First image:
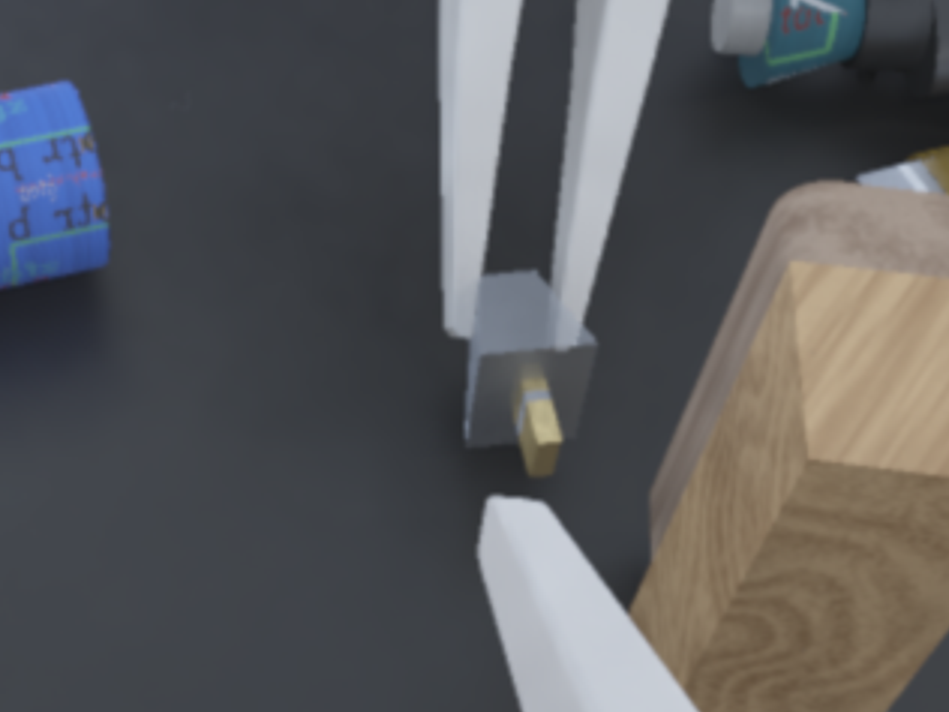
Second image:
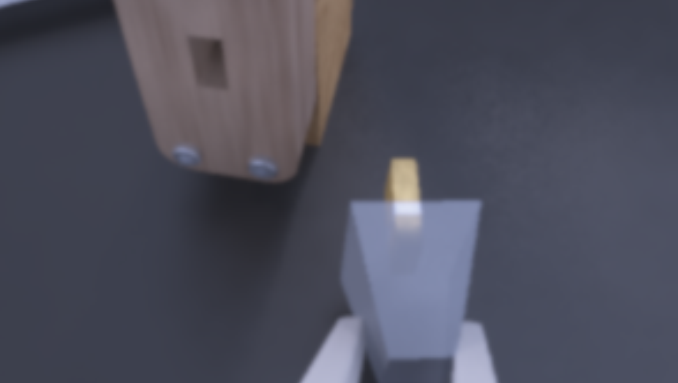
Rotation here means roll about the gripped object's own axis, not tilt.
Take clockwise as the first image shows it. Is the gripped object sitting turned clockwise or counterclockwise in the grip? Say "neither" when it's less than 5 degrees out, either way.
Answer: Counterclockwise

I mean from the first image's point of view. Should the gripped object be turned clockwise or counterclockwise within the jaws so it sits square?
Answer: Clockwise

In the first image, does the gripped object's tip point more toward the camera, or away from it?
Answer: Toward
